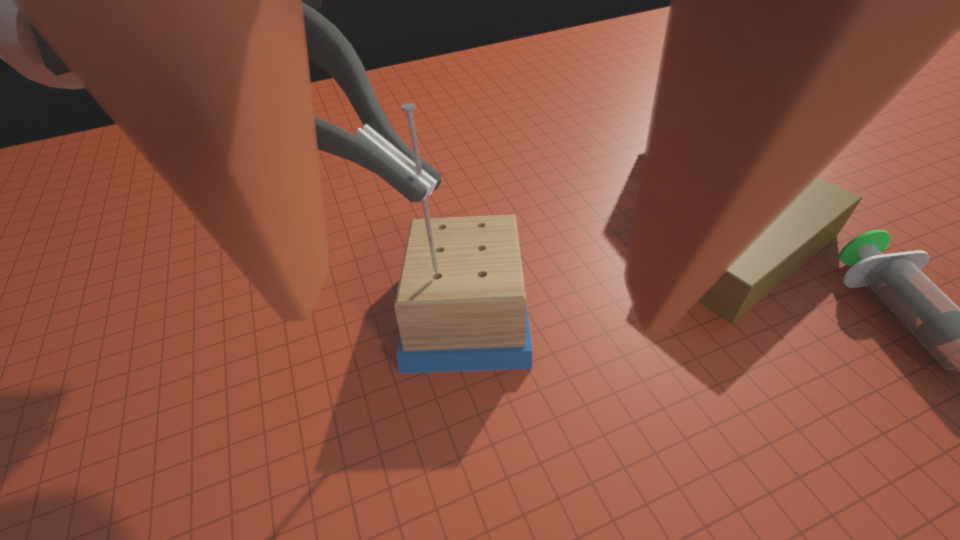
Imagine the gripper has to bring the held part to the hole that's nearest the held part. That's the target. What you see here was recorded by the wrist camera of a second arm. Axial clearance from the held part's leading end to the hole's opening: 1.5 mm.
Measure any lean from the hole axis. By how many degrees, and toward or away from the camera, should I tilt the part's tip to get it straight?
2 degrees, toward the camera.

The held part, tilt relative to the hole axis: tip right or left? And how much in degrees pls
right, 2°

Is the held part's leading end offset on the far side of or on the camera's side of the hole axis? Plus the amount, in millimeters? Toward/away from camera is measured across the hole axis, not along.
camera's side, 0.3 mm
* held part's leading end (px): (436, 273)
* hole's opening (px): (437, 276)
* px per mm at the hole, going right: 2.3
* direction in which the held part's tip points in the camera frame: [0.07, 0.76, 0.64]
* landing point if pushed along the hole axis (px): (437, 276)
